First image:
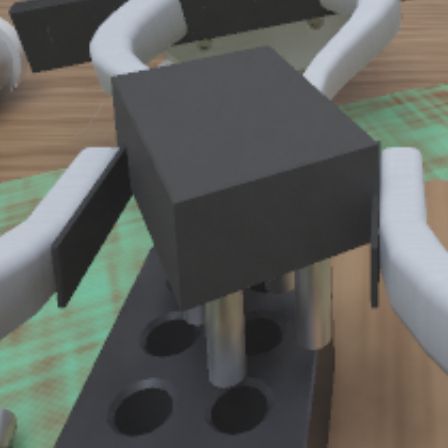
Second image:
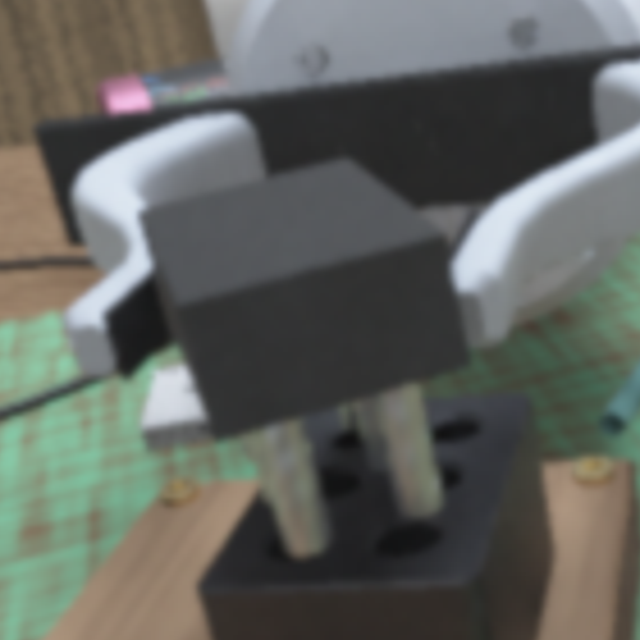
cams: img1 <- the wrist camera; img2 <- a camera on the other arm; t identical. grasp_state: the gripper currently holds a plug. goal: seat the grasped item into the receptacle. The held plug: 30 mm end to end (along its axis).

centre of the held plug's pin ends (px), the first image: (242, 297)
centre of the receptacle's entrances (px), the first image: (213, 332)
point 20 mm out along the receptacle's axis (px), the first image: (203, 206)
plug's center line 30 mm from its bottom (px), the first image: (232, 107)
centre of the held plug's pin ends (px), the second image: (338, 476)
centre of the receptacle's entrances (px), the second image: (380, 479)
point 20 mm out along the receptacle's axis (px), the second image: (346, 318)
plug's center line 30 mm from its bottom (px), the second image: (275, 221)
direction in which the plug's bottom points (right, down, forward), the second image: [0.15, 0.91, 0.39]
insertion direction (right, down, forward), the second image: [0.14, 0.91, 0.39]
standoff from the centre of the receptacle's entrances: 3 mm
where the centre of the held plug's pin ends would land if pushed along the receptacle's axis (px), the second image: (342, 497)
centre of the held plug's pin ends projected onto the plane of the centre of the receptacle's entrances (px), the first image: (243, 313)
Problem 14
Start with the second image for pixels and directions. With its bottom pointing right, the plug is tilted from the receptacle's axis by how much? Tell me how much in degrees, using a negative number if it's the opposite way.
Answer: 1
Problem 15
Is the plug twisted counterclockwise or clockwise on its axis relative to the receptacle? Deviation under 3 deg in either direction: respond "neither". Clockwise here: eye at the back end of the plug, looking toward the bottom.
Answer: counterclockwise
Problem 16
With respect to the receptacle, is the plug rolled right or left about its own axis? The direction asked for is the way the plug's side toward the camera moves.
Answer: right
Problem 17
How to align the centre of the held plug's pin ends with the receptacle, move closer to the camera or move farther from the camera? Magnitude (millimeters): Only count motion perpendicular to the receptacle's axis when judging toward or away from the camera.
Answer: farther, 2 mm
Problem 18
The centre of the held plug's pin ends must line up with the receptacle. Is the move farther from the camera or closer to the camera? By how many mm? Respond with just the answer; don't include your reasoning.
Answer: farther, 2 mm
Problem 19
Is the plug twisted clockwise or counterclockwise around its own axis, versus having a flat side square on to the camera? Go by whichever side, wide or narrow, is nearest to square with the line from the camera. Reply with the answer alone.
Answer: counterclockwise
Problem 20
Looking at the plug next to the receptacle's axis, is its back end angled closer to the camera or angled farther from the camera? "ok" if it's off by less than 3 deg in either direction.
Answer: ok
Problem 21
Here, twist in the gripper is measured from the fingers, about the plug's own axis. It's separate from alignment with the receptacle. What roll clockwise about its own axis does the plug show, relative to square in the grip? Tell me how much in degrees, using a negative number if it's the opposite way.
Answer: -30
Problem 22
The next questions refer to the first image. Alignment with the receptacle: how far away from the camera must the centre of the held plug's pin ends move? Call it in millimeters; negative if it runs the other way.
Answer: -3
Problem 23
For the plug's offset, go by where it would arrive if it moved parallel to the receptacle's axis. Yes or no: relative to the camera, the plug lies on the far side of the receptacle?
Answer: Yes
